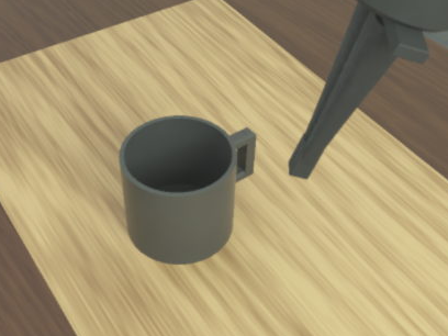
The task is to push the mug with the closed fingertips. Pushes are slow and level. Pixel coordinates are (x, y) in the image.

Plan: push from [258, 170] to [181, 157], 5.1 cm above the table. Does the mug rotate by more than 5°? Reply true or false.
true
